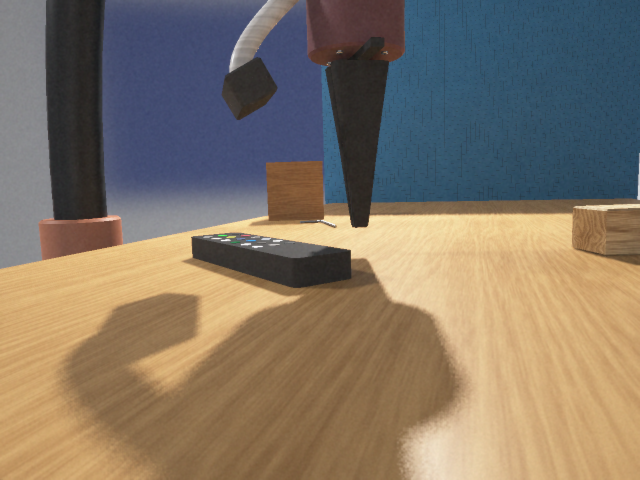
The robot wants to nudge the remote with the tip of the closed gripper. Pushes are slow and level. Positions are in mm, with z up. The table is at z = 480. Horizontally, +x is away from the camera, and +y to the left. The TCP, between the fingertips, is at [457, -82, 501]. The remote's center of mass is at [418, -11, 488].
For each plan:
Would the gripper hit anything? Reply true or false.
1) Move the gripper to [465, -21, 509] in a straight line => false
